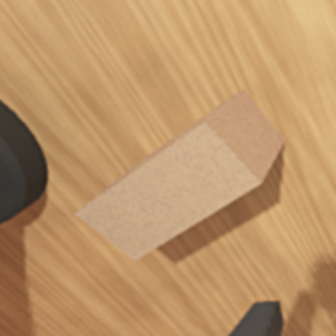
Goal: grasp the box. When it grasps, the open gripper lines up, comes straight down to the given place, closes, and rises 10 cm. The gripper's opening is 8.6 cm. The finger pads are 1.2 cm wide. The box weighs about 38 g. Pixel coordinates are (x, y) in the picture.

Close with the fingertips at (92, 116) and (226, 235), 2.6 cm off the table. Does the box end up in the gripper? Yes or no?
Yes
